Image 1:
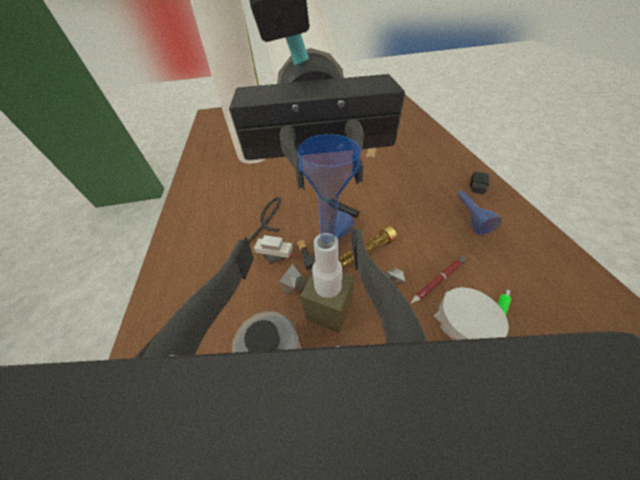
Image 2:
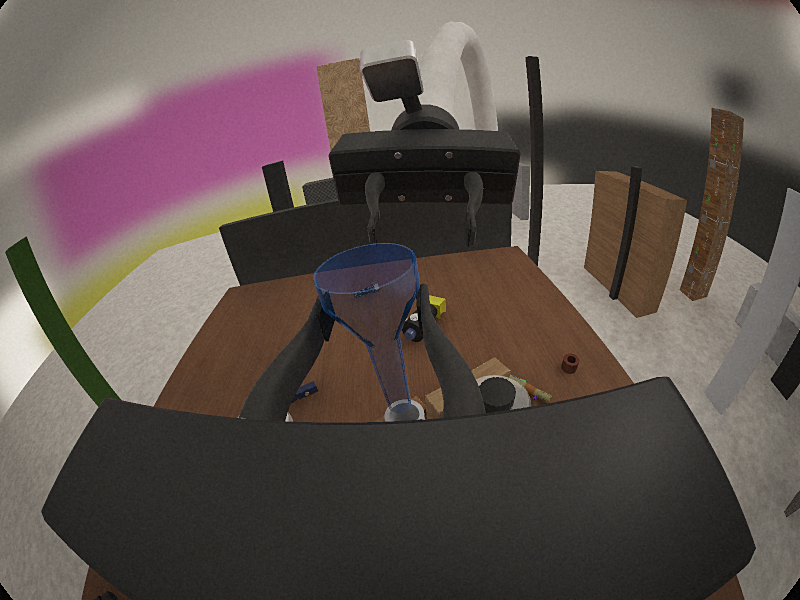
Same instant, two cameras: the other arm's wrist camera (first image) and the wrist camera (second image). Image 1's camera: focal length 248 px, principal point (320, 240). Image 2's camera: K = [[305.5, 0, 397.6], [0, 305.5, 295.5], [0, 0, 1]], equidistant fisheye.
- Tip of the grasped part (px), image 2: (399, 403)
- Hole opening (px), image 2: (404, 414)
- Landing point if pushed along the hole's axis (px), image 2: (401, 412)
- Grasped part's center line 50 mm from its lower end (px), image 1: (328, 186)
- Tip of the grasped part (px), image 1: (327, 237)
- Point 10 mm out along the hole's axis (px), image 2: (401, 403)
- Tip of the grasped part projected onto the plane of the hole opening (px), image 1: (327, 243)
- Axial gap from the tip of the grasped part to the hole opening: 0.0072 m
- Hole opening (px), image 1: (325, 241)

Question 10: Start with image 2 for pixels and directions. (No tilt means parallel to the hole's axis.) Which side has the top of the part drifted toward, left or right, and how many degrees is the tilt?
Left, 2°

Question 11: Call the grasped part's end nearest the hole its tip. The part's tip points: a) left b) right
b

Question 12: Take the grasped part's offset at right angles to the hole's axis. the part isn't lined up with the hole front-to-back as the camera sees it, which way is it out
back, away from the camera

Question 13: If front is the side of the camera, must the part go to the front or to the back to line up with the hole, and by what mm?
To the front, 2.0 mm.
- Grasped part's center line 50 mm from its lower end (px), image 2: (378, 325)
